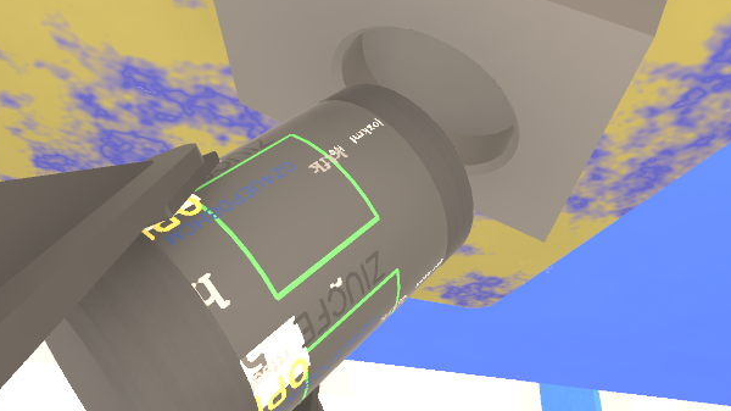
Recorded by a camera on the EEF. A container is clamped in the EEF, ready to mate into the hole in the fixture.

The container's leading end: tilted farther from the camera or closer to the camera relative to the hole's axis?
farther

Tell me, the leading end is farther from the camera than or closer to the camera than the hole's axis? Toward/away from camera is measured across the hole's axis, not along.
farther

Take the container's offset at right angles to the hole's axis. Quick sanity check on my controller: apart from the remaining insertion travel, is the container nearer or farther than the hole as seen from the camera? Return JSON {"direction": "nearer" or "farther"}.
{"direction": "farther"}

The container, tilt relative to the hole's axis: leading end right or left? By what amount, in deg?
right, 17.9°

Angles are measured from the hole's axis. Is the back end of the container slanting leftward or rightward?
It slants leftward.
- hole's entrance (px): [419, 107]
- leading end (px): [396, 169]
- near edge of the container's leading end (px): [433, 120]
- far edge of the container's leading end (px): [366, 209]
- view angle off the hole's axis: 54.4°
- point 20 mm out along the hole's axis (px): [384, 165]
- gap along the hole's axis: 18.0 mm
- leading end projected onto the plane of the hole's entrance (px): [427, 117]
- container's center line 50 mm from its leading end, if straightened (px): [282, 361]
